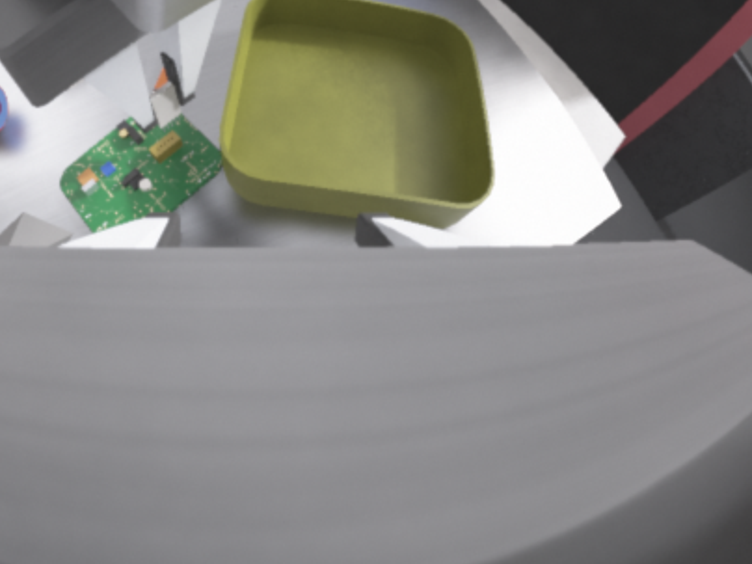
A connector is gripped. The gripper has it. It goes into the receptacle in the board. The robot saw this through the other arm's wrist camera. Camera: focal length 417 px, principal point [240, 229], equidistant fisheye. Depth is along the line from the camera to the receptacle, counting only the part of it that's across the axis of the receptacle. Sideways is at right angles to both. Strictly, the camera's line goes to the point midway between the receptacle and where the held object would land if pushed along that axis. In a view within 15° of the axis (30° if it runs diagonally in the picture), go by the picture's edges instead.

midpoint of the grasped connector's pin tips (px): [172, 125]
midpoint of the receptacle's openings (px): [164, 143]
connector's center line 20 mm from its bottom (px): [165, 105]
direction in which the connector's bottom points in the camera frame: [0.03, 0.29, 0.96]
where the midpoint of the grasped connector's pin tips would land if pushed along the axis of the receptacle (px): [175, 135]
